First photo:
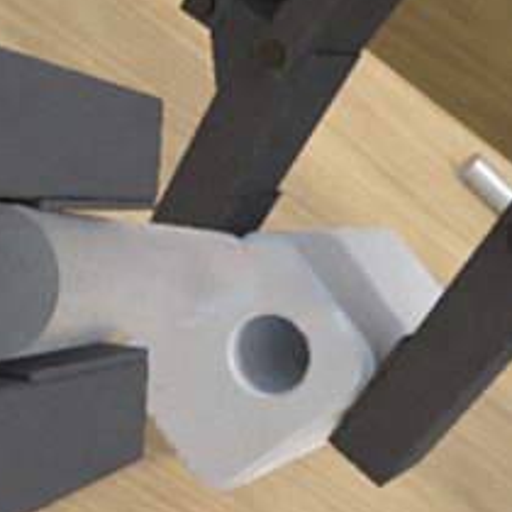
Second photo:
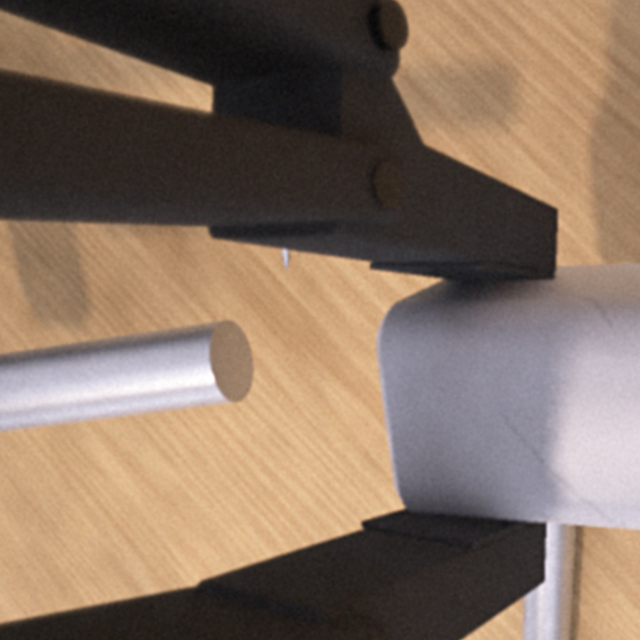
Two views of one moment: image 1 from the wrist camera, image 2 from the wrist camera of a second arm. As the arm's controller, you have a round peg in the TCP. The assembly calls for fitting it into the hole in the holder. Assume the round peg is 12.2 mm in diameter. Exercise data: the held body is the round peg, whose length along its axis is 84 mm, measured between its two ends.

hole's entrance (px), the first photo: (269, 354)
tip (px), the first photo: (214, 276)
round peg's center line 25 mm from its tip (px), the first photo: (171, 277)
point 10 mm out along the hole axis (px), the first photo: (245, 360)
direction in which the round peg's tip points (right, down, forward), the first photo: [0.36, 0.06, 0.93]
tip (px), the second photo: (232, 361)
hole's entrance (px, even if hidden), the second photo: (423, 404)
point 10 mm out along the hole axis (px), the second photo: (364, 403)
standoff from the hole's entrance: 25 mm
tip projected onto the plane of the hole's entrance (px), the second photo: (386, 362)
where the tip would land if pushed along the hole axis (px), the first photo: (279, 269)
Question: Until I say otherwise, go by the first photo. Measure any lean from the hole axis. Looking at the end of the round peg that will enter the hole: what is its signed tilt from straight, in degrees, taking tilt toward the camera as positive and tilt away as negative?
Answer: -11°
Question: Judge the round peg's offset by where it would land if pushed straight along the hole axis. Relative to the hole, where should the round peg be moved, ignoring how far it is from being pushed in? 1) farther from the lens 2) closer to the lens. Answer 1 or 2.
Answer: 1
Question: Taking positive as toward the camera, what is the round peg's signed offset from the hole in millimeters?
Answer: +4 mm
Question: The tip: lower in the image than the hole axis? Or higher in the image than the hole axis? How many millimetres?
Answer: 13 mm higher
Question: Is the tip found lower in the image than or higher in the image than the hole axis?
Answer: higher
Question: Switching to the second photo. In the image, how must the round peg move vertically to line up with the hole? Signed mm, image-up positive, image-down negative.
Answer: -6 mm
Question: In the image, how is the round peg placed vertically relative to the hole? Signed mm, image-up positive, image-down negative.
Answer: +6 mm
